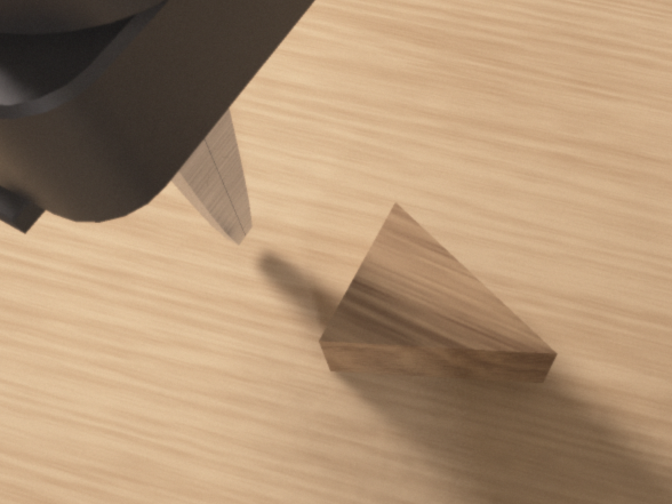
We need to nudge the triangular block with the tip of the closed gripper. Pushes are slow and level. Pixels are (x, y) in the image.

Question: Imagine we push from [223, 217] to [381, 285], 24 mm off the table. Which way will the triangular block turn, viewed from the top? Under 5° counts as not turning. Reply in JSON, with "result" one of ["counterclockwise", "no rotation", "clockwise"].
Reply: {"result": "no rotation"}
